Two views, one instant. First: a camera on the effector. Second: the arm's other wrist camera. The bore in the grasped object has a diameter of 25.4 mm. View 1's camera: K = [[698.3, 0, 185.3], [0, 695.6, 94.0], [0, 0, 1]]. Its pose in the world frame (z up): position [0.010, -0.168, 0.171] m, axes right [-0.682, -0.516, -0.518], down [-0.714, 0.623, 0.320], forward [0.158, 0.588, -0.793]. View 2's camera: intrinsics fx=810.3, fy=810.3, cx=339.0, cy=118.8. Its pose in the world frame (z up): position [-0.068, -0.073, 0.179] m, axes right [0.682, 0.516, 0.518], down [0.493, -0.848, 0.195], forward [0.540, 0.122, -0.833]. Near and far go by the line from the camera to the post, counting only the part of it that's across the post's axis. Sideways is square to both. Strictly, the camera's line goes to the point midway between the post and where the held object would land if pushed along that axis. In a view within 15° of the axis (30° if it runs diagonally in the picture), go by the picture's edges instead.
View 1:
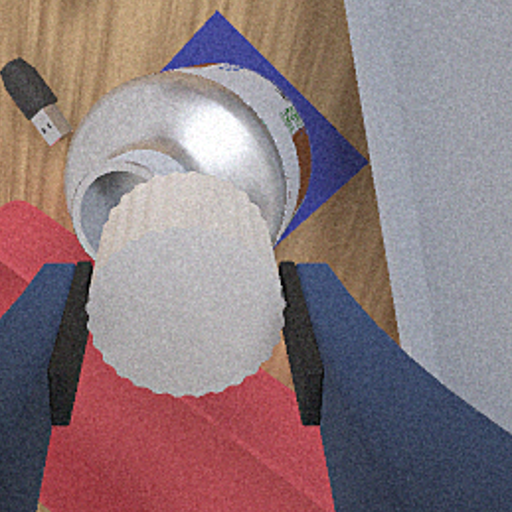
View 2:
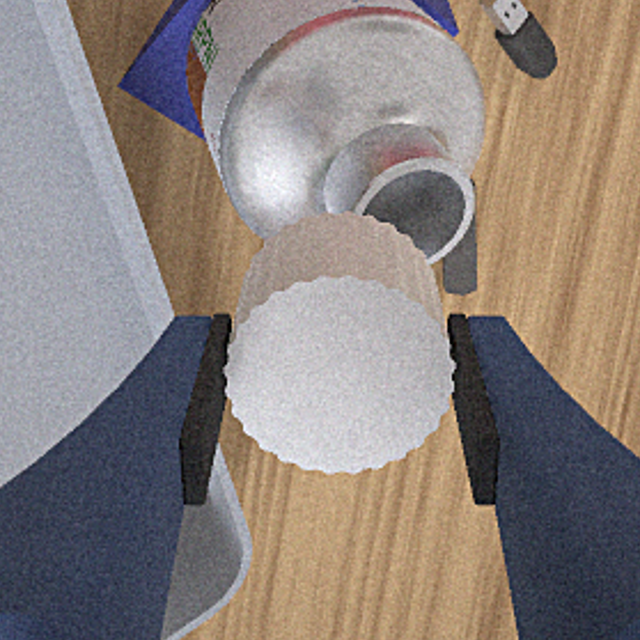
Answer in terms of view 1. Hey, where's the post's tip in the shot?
[123, 218]
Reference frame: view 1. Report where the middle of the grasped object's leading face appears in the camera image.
[185, 249]
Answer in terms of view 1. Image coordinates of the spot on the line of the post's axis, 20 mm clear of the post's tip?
[76, 249]
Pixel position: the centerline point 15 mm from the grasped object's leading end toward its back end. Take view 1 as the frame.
[185, 300]
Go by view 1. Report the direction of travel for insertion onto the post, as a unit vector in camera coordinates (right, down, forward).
[0.32, -0.10, 0.94]
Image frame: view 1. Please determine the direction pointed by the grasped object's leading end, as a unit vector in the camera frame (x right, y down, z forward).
[0.00, -0.30, 0.95]
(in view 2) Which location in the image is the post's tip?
[413, 219]
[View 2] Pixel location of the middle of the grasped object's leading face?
[339, 301]
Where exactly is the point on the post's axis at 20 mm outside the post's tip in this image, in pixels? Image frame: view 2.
[466, 295]
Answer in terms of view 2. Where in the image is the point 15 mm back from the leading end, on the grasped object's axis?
[339, 361]
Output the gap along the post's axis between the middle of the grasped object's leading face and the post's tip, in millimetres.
14.8 mm
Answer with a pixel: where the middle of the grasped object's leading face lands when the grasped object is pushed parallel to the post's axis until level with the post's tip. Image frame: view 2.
[310, 242]
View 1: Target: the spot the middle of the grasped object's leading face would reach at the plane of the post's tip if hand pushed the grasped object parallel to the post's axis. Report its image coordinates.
[210, 225]
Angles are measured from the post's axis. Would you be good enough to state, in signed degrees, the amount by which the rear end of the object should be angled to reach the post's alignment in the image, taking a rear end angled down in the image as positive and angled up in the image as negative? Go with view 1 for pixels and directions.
-12°
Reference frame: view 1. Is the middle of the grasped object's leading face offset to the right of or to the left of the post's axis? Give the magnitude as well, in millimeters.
Right, 18.2 mm
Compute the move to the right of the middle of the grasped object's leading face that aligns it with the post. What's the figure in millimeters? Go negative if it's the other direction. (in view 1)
-18.2
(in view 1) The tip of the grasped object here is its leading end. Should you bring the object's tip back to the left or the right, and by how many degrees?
The right, 18°
